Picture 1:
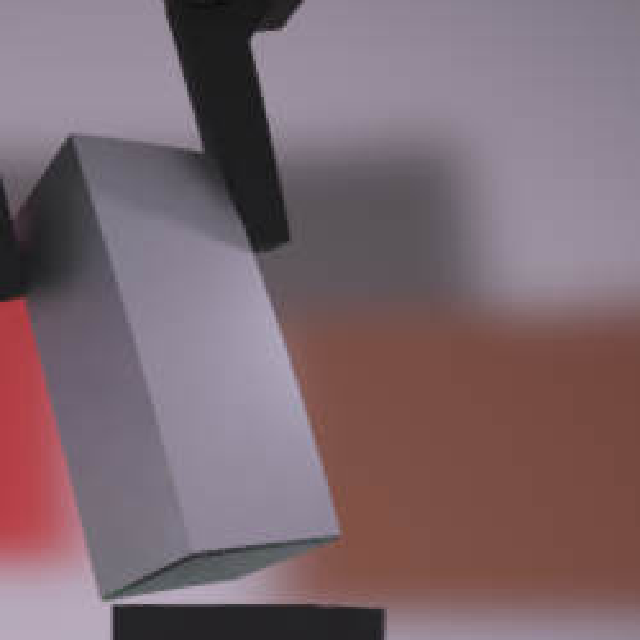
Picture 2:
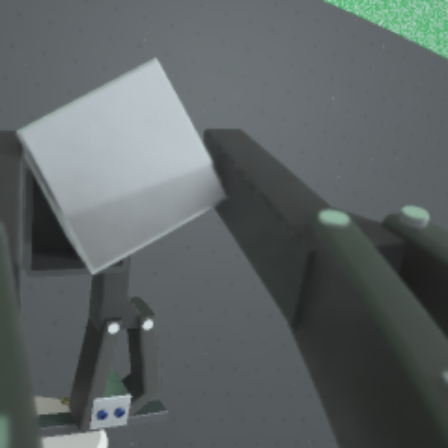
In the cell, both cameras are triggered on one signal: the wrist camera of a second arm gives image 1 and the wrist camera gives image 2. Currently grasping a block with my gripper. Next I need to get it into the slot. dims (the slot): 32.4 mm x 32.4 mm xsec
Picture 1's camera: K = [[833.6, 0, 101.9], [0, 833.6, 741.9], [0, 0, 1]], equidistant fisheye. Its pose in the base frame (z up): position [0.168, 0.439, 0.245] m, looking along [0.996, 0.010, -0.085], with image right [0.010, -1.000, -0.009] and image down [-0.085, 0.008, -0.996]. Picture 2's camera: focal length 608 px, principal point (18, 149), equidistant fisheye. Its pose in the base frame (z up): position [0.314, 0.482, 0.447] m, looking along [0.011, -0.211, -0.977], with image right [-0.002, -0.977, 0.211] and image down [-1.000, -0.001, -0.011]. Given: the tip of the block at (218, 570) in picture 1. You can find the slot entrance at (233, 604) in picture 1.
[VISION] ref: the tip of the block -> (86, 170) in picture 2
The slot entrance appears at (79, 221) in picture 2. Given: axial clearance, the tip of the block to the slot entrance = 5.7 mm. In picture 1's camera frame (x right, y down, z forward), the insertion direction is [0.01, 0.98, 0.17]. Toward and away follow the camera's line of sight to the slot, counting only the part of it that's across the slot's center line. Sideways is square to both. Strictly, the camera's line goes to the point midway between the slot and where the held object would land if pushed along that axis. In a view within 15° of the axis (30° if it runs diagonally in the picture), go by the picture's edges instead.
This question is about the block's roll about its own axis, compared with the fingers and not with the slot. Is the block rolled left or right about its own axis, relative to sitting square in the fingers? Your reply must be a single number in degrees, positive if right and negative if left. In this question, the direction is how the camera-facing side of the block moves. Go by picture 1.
28

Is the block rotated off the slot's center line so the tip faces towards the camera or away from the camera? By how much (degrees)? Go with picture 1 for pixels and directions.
towards, 6°

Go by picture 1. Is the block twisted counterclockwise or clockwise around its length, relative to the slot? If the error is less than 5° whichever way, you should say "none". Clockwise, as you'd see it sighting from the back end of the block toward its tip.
counterclockwise

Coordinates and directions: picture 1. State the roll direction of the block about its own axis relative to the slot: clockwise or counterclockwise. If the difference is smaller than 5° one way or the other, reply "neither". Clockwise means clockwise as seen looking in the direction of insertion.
counterclockwise

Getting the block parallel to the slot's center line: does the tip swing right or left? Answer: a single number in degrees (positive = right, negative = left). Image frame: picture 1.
-14

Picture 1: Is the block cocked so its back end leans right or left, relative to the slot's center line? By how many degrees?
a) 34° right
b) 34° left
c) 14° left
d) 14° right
c

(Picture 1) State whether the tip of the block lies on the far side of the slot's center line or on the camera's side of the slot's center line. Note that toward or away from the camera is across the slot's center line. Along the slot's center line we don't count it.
far side

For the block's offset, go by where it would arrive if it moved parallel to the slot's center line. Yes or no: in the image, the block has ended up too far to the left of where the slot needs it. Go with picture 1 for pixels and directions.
Yes

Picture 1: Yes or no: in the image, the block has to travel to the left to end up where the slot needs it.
No

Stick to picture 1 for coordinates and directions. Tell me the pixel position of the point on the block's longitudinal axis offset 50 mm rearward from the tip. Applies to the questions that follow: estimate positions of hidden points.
(146, 312)

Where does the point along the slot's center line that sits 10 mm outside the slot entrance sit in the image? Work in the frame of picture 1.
(233, 538)

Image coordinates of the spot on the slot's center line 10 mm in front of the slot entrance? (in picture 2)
(89, 227)

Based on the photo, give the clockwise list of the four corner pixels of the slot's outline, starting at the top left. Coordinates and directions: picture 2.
(33, 173), (126, 172), (122, 265), (31, 270)

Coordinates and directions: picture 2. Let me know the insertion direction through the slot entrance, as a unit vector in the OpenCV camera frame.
[-0.21, -0.08, 0.97]

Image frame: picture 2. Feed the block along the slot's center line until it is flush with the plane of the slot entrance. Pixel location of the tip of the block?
(81, 169)

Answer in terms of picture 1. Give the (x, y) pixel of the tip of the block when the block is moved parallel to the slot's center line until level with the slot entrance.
(218, 603)
